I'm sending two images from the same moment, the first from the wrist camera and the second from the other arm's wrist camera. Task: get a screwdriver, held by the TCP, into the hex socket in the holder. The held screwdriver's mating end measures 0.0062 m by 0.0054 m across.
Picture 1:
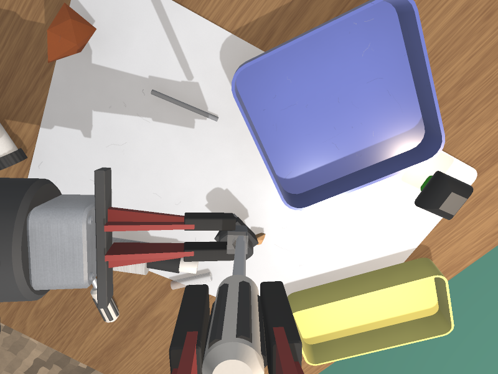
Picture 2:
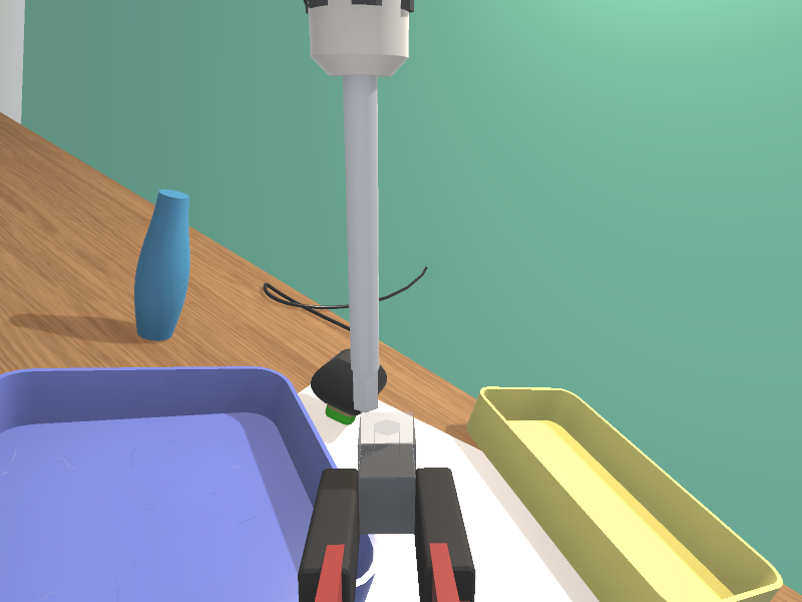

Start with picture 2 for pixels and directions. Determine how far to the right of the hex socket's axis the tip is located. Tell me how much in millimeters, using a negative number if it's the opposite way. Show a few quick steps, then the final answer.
Tip at (365, 406), hex socket at (386, 427)
Gap along the axis ≈ 4.3 mm
Pushed straight in, it lands at (366, 422)
Its miss has a component of 20.9 px to the left
Scale that way ≈ 4.4 px/mm
Offset = 20.9 / 4.4 = 4.7 mm
Answer: -4.7
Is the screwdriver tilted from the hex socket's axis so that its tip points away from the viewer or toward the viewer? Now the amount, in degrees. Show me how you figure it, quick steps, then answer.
Tip at (365, 406)
50 mm back along its center line: (361, 182)
If it were straight, that would be at (362, 180)
The difference has a component of 1.3 px toward the viewer
At about 0.54 px/mm, that's 1.3 / 0.54 = 2.4 mm
Its back end leans asin(2.4 / 50) = 3° that way, so its tip points away from the viewer
Answer: away, 3 deg
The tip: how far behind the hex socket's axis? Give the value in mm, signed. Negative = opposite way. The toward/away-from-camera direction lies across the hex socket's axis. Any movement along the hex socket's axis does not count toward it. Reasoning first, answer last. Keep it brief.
Picture 2: tip at (365, 406), hex socket at (386, 427)
Picture 1: tip at (241, 239), hex socket at (237, 244)
Let g be the gap along the axis, d the offset away from picture 2's camera, and s the offset to the right in picture 2
s ≈ -4.8 mm
In picture 2 it looks 4.7 mm out along the axis: 0.85 g + 0.53 d + 0.01 s = 4.7
In picture 1 it looks 2.5 mm across the axis (right is positive): 1.0 d - 0.07 s = 2.5
Solving: g = 4.2 mm, d = 2.2 mm
Answer: 2.2
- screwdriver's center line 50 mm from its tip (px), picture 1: (239, 272)
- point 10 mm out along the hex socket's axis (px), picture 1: (237, 250)
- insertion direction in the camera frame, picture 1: [-0.05, -0.15, 0.99]
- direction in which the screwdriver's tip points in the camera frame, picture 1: [0.00, -0.15, 0.99]
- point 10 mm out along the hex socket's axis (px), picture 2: (386, 387)
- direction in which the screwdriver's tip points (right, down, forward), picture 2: [-0.01, 0.93, 0.37]
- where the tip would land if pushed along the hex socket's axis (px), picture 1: (241, 237)
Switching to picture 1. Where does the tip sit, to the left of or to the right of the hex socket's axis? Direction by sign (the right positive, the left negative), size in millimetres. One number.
2.6
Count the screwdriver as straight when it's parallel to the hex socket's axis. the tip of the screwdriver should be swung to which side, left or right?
left
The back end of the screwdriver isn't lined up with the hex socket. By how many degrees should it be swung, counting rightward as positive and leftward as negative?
+3°
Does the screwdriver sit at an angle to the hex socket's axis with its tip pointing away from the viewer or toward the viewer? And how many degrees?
0 deg
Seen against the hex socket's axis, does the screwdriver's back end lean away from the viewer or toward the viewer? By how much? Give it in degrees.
0 deg
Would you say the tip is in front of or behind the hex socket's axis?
in front
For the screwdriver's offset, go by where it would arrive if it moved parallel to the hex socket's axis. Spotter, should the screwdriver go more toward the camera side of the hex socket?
No
